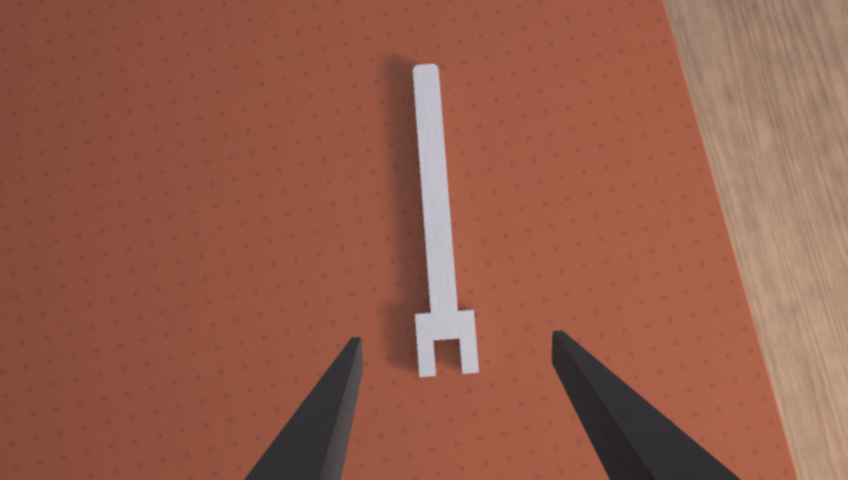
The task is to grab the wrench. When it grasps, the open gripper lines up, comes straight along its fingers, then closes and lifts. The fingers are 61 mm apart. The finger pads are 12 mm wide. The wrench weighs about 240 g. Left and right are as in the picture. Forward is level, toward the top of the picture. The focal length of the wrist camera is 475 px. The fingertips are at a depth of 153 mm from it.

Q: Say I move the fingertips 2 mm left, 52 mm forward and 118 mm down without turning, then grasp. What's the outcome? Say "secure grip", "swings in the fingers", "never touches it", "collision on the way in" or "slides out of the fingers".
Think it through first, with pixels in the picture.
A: Open fingertips: (386, 230) and (491, 227)
Their height above the table: 15 mm
Way in: clear.
Between the pads: nothing. They close 4 mm short of it.
Answer: never touches it
